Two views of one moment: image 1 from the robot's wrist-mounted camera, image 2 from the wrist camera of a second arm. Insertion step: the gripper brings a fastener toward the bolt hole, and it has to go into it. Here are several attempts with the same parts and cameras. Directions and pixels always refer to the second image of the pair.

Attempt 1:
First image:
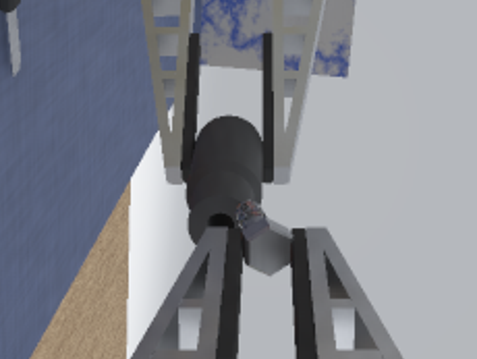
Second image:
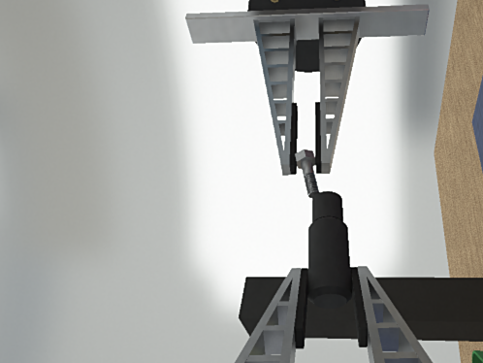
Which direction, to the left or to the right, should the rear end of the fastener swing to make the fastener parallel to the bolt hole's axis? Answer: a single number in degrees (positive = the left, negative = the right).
-11.0
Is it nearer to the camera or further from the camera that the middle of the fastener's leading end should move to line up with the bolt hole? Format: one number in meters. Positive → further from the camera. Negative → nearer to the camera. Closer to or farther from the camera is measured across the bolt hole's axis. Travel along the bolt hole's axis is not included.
0.0029
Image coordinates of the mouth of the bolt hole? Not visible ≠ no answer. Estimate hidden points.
(327,200)
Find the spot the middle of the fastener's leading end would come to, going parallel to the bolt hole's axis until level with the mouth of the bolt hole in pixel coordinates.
(314,196)

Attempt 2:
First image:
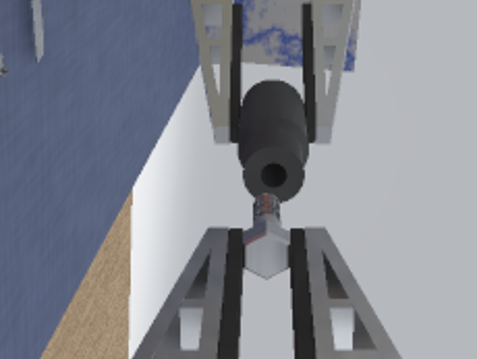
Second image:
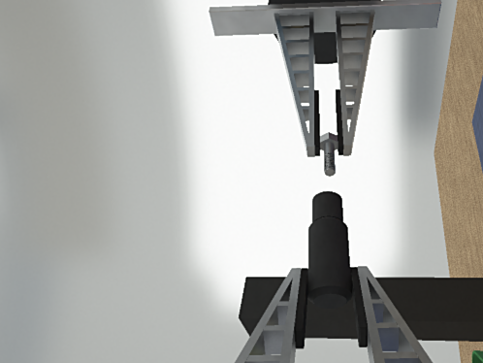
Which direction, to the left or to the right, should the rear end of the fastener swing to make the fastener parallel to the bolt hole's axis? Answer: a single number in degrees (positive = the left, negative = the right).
0.0
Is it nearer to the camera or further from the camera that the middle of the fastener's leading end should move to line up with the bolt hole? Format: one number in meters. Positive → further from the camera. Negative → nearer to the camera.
0.0002
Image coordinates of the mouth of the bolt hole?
(327,200)
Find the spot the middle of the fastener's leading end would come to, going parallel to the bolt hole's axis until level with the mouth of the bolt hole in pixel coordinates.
(330,200)
